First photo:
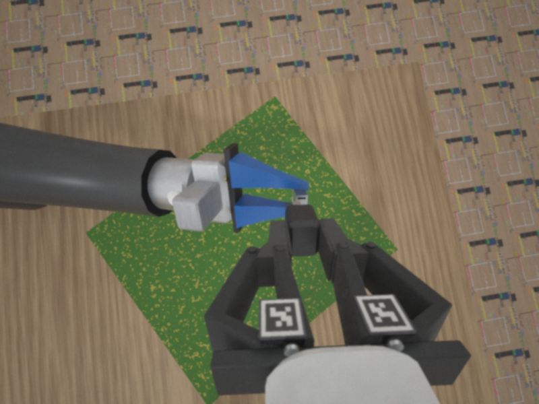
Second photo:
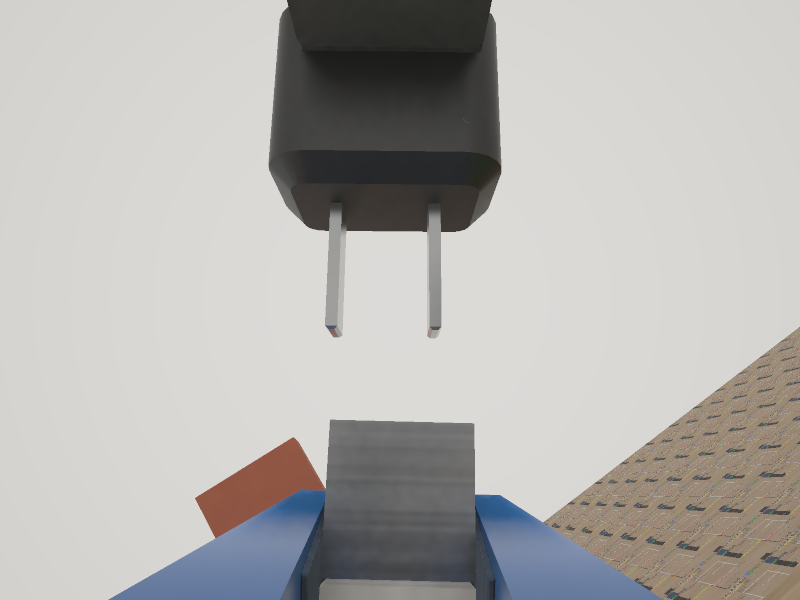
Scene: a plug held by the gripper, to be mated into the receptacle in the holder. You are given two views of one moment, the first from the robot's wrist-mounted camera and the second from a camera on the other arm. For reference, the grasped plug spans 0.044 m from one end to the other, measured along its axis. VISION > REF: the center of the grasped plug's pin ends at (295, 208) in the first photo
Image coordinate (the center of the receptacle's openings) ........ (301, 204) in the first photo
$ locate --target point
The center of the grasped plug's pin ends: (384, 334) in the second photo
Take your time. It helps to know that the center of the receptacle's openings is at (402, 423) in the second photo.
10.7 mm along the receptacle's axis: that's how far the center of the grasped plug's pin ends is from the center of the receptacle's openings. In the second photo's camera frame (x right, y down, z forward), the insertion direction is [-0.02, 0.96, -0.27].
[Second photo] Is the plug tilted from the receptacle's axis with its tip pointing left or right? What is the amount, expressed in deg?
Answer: Right, 1°
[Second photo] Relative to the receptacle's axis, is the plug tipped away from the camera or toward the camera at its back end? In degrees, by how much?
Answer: Toward, 1°
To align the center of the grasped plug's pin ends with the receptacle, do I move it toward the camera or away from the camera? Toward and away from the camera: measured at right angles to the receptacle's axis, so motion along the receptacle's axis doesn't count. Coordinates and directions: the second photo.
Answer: Away
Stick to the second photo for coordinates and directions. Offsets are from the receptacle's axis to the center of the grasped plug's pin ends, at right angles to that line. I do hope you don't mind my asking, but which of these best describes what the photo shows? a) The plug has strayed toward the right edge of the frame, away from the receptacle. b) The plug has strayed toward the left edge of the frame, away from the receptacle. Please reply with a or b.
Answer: b
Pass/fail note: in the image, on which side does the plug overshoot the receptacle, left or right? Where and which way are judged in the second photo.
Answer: Left
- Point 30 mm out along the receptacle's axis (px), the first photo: (308, 224)
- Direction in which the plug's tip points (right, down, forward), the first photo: [-0.03, -0.47, 0.88]
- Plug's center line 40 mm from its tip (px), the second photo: (388, 63)
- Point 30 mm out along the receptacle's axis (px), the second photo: (407, 215)
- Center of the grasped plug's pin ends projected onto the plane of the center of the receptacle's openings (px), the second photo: (380, 420)
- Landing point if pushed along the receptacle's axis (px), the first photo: (294, 202)
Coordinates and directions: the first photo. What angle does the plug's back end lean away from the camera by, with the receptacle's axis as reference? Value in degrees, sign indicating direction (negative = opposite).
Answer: -1
